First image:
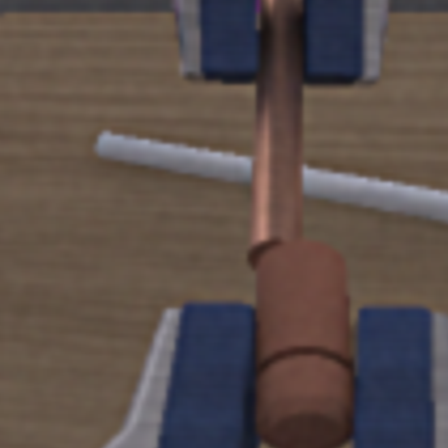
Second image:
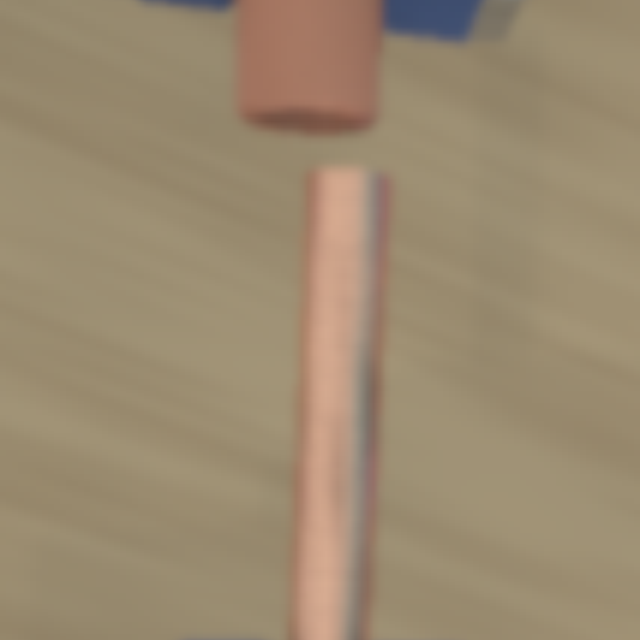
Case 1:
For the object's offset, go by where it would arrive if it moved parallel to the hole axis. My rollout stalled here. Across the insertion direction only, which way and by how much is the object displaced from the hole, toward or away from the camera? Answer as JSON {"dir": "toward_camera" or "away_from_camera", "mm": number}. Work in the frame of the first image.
{"dir": "away_from_camera", "mm": 1.5}
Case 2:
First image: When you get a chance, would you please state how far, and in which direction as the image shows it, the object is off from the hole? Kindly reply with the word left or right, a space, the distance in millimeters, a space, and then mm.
left 3.0 mm
